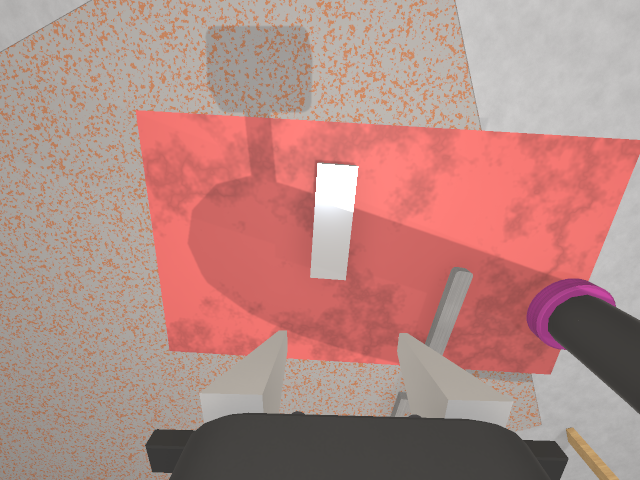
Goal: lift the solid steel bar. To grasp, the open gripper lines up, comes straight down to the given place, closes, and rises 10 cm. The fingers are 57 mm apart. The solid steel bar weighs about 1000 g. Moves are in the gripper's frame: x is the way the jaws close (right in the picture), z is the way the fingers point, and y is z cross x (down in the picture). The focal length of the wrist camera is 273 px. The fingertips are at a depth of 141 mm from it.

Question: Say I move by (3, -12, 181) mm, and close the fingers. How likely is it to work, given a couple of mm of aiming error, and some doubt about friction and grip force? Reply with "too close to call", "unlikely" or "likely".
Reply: likely

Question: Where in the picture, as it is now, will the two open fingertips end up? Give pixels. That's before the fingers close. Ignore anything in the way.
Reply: (311, 225) and (361, 226)

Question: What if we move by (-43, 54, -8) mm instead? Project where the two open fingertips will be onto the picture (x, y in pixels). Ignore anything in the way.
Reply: (210, 428) and (313, 431)

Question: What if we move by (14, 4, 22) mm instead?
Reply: (315, 322) and (411, 324)

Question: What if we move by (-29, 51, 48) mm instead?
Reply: (259, 353) and (335, 355)

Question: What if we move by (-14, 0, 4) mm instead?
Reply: (261, 334) and (368, 336)
